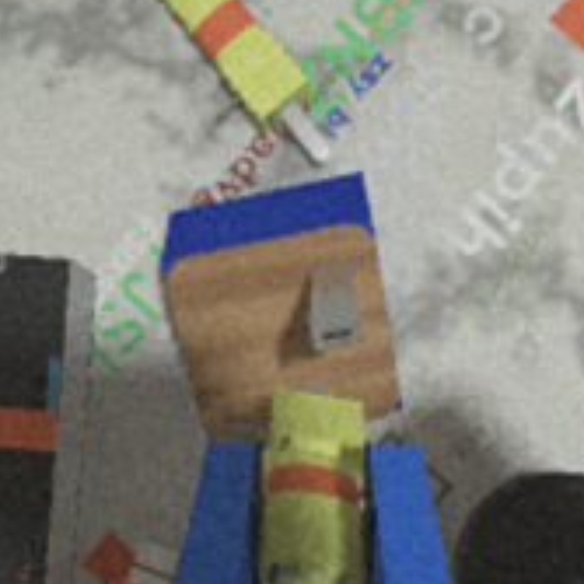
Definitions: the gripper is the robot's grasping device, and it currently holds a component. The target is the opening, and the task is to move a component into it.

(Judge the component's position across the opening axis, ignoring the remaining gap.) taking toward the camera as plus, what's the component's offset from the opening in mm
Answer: -5.4 mm

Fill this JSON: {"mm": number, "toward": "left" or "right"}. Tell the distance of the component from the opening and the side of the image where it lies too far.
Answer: {"mm": 4.6, "toward": "left"}

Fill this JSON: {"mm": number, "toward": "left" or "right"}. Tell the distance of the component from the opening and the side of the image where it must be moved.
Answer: {"mm": 4.6, "toward": "right"}
